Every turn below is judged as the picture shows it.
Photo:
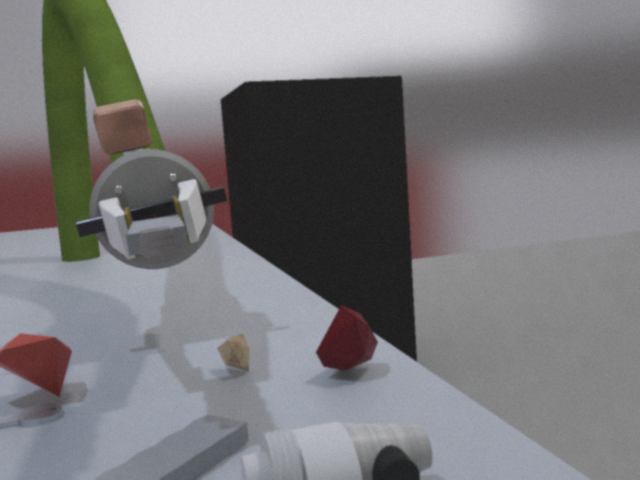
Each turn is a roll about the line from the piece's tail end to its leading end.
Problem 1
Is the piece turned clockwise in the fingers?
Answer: yes
